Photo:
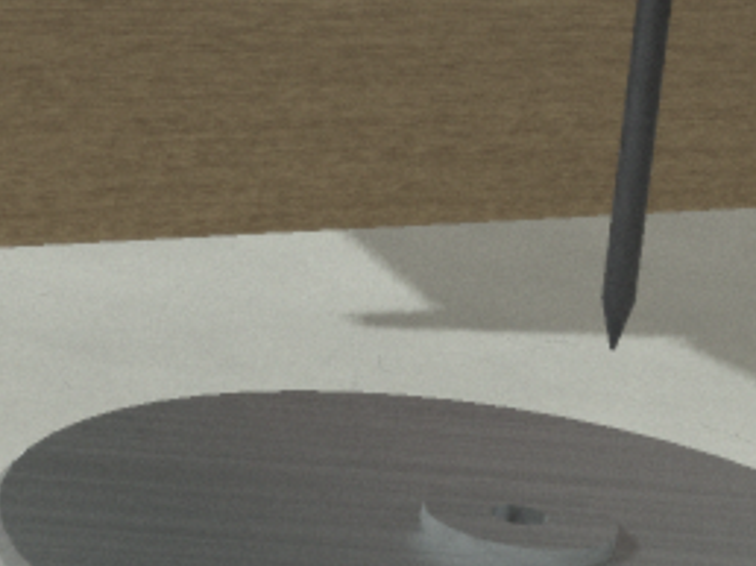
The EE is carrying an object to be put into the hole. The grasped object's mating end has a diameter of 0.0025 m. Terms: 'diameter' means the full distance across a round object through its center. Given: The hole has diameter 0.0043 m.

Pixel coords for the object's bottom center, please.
[612, 349]
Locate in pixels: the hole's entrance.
[519, 514]
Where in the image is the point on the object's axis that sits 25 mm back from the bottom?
[653, 5]
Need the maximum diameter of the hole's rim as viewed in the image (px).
58 px
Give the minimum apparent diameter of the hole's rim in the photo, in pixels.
18 px
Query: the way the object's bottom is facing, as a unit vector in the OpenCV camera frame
[-0.06, 0.97, 0.24]
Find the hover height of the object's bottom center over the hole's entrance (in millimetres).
13.1 mm
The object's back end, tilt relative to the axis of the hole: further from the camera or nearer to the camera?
further
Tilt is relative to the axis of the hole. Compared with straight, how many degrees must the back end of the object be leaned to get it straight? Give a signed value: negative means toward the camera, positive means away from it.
-5°
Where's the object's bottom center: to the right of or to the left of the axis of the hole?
right
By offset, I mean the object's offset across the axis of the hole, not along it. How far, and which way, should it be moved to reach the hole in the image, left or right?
4.6 mm left
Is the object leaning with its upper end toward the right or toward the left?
Its upper end is leaning toward the left.
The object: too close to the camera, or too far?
Too far
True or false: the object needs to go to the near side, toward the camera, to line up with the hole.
True
